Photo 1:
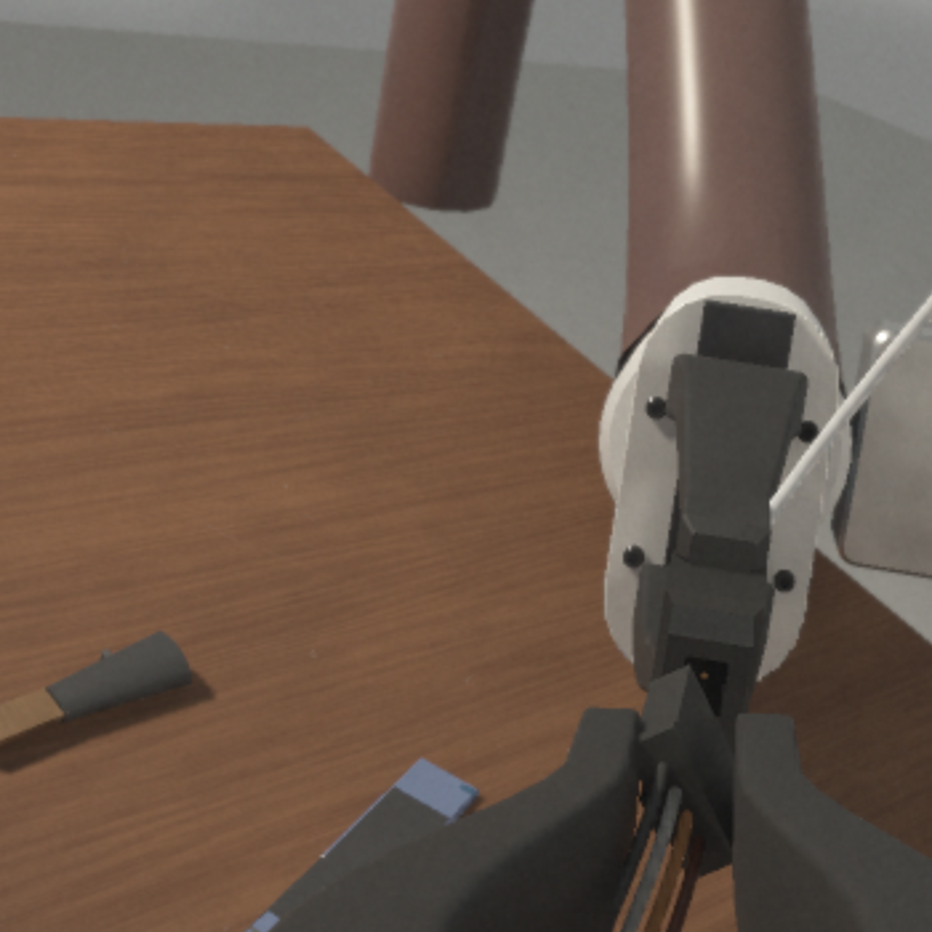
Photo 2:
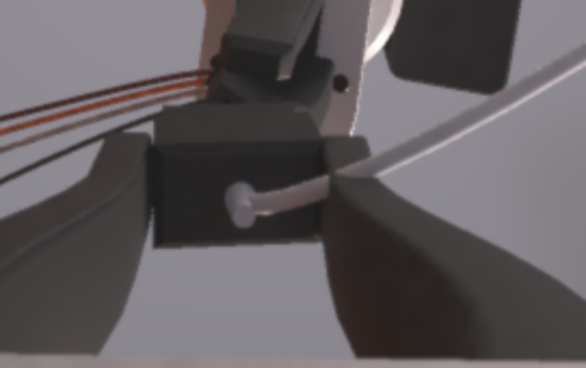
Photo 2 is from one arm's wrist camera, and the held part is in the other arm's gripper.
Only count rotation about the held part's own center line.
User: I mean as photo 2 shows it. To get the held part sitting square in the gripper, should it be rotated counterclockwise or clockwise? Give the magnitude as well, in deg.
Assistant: Counterclockwise, 27 degrees
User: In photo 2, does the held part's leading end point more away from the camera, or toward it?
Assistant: Toward
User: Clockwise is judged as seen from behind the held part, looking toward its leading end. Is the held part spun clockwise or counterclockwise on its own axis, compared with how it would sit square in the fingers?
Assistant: Counterclockwise
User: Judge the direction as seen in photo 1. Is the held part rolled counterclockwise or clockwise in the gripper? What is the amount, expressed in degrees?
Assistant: Counterclockwise, 27 degrees
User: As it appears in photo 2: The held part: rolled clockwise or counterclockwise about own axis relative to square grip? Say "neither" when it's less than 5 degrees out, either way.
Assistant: Clockwise
